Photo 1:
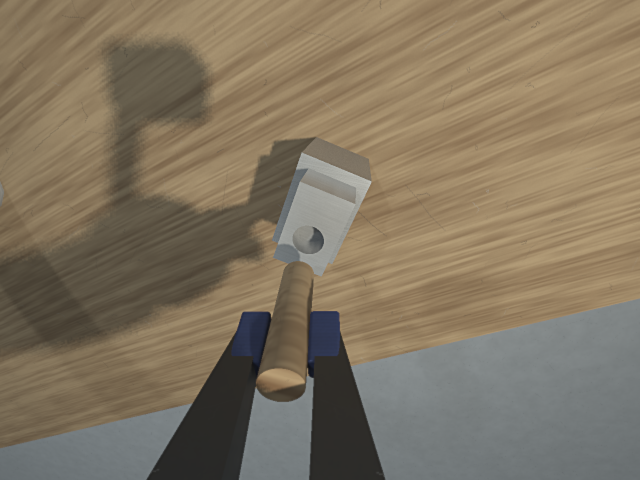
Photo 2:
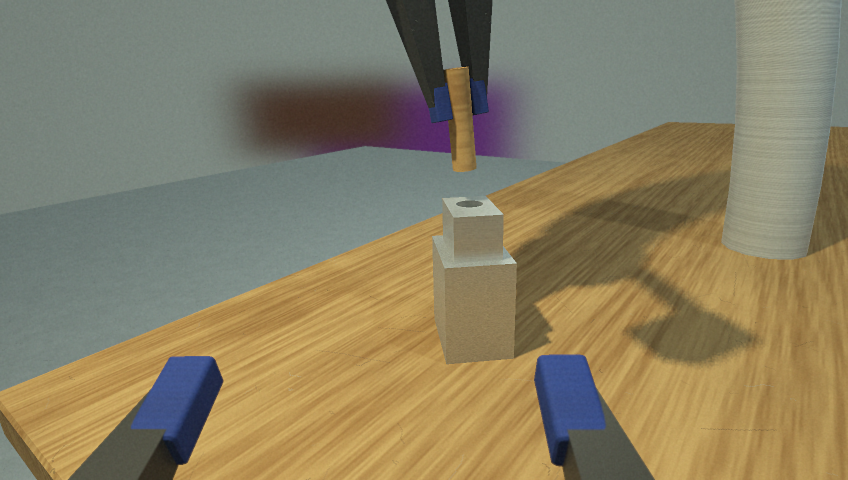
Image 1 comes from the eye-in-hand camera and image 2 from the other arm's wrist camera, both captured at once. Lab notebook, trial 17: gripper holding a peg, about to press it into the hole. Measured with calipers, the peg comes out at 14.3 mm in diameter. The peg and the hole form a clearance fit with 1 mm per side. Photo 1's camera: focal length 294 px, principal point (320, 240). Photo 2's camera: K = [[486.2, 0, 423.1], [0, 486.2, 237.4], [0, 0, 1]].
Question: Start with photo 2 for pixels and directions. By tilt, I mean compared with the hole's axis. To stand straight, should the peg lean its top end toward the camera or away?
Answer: away
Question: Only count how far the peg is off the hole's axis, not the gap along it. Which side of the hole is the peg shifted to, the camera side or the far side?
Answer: The far side, 7 mm.
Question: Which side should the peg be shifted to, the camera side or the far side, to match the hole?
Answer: The camera side, 7 mm.
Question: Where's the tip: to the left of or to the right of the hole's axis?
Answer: left
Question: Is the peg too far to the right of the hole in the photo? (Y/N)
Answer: N
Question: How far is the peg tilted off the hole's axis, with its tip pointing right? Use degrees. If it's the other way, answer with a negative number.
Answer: 5
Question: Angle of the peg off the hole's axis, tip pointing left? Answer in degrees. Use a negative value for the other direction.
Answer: -5
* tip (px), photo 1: (298, 274)
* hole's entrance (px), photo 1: (308, 240)
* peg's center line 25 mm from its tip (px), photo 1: (292, 310)
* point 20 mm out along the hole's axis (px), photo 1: (301, 260)
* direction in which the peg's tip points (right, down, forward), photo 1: [0.02, -0.45, 0.89]
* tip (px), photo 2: (464, 168)
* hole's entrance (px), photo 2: (469, 203)
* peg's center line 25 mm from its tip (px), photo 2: (461, 126)
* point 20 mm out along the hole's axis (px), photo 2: (469, 170)
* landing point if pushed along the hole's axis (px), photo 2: (464, 200)
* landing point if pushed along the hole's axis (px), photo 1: (305, 253)
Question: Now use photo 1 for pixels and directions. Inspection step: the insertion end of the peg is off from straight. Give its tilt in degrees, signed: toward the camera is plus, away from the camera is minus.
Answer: -2°
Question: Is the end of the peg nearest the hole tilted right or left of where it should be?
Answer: left
